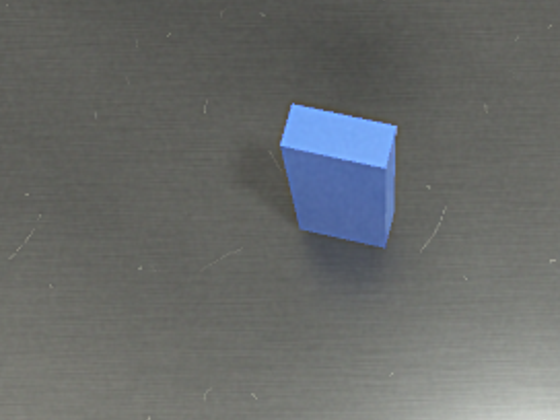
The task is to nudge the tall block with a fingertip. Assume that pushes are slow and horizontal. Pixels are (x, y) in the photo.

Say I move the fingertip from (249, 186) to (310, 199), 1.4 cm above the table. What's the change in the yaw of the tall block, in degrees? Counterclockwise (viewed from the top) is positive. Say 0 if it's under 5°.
0
